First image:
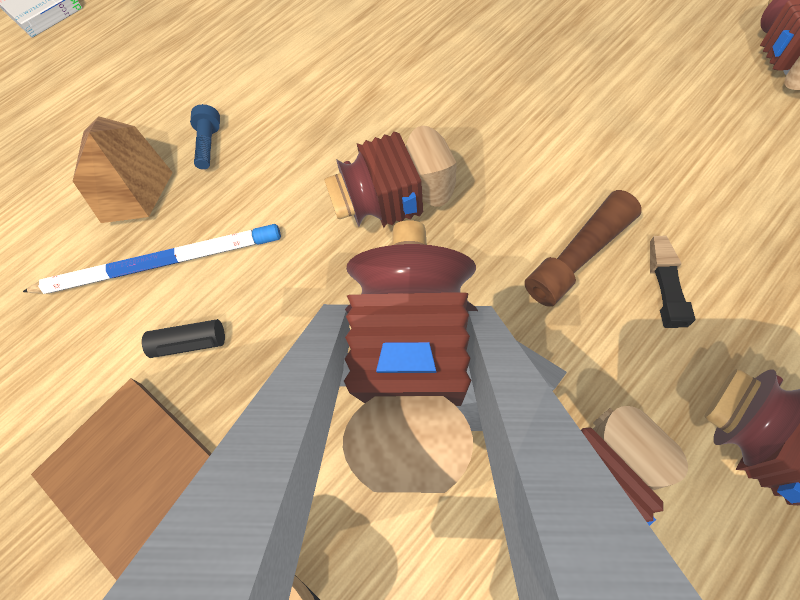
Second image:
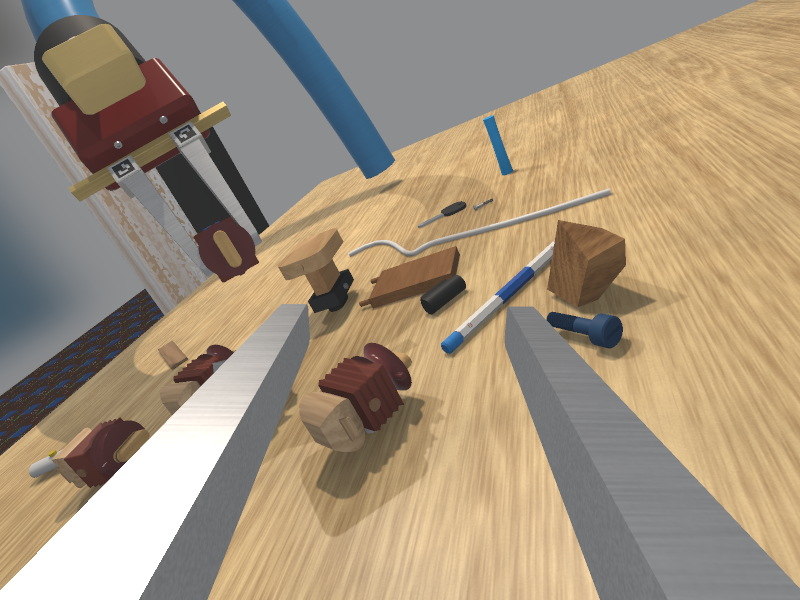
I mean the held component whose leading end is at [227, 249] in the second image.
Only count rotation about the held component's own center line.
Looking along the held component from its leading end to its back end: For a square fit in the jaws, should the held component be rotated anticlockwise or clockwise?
Anticlockwise
